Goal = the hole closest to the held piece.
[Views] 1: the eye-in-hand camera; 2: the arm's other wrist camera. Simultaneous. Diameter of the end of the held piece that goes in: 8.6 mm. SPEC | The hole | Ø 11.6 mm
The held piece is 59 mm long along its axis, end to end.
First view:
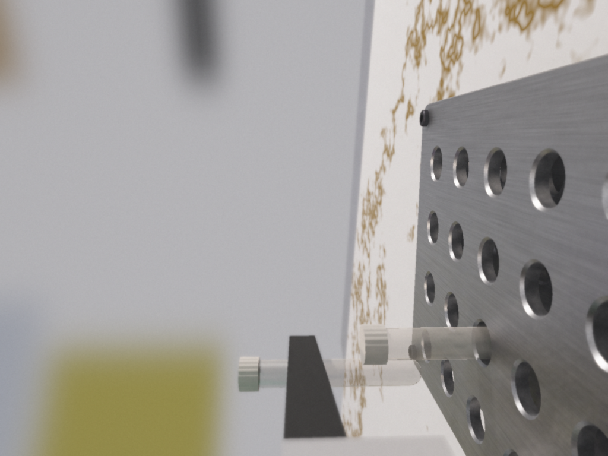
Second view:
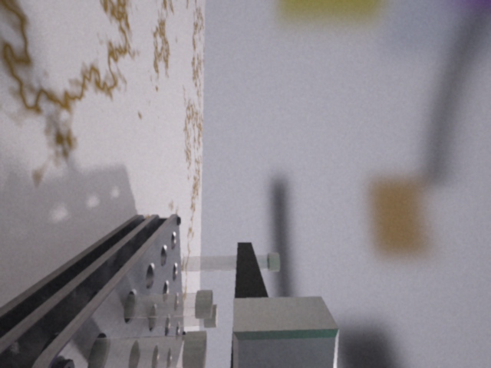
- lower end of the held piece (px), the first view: (421, 371)
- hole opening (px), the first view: (446, 376)
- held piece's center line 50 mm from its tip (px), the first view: (268, 373)
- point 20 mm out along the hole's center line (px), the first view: (388, 377)
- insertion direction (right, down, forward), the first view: [1.00, -0.01, 0.03]
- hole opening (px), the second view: (163, 255)
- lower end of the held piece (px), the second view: (179, 264)
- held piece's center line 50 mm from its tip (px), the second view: (263, 262)
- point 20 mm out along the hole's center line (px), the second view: (197, 255)
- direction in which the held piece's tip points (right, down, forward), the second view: [-1.00, 0.01, -0.04]
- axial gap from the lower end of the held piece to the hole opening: 9.9 mm
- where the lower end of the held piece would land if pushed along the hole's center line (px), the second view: (162, 264)
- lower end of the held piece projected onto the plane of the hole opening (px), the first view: (450, 370)
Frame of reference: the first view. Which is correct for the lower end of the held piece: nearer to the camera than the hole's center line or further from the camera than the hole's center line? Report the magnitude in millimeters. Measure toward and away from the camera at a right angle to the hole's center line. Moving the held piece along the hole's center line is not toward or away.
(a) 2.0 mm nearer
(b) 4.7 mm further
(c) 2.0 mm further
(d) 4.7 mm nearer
d
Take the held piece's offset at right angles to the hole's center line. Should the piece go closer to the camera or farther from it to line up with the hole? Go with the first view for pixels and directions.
Farther
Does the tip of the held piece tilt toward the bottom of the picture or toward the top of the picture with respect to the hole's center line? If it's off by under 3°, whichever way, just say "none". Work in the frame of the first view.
none
